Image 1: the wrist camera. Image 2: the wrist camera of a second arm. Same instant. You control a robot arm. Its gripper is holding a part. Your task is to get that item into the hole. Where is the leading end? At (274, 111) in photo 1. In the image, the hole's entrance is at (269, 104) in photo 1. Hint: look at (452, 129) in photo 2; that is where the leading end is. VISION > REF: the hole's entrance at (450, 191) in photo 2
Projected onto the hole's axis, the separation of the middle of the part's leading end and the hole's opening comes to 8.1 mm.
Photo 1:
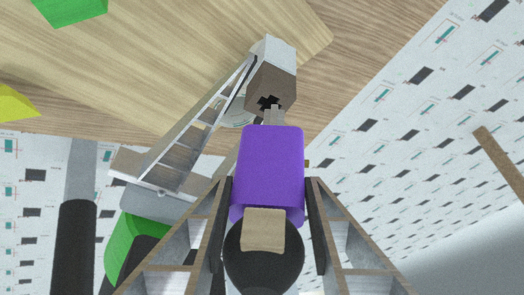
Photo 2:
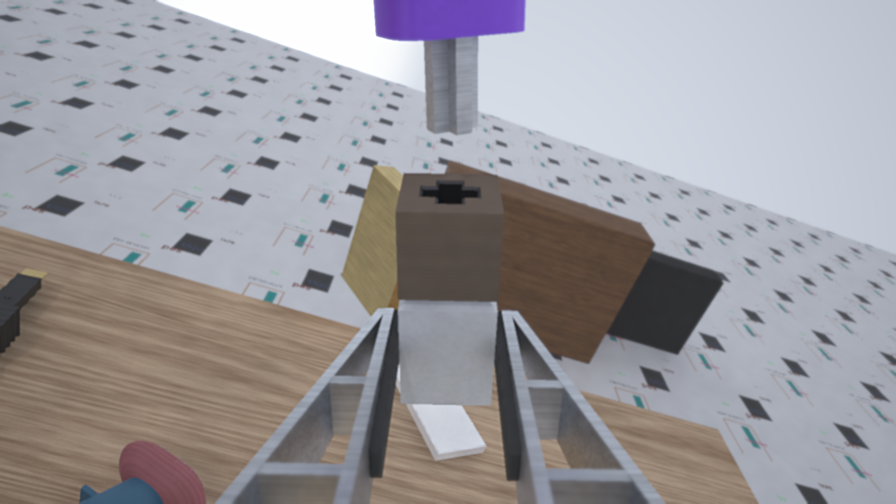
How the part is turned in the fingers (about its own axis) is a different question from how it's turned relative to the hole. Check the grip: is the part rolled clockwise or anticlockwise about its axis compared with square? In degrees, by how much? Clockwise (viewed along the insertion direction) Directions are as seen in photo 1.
0.0°
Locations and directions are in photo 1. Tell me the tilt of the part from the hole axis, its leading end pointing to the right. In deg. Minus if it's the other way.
1.0
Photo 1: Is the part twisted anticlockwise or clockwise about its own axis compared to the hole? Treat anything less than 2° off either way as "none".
anticlockwise
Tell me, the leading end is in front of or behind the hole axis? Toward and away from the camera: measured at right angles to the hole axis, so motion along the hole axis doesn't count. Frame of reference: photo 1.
in front
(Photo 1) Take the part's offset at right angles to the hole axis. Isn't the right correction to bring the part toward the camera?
No
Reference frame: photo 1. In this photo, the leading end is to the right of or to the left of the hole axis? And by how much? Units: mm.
right, 2.1 mm
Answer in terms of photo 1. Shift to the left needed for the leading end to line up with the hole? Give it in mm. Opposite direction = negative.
2.1
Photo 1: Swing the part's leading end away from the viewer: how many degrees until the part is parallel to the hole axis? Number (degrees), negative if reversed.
-2.7
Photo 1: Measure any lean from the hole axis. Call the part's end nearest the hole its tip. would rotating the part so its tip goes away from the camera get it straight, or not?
no
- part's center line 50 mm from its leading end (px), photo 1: (264, 237)
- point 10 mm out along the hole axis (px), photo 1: (268, 122)
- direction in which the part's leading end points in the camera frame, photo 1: [0.08, -0.71, 0.70]
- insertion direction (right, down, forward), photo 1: [0.06, -0.74, 0.67]
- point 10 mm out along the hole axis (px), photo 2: (451, 124)
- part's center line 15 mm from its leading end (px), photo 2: (450, 19)
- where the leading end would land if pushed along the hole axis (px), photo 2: (451, 180)
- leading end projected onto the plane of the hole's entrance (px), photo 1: (275, 97)
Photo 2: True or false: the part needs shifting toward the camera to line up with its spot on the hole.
True
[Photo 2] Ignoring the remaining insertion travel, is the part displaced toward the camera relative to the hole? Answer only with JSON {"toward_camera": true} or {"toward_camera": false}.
{"toward_camera": false}
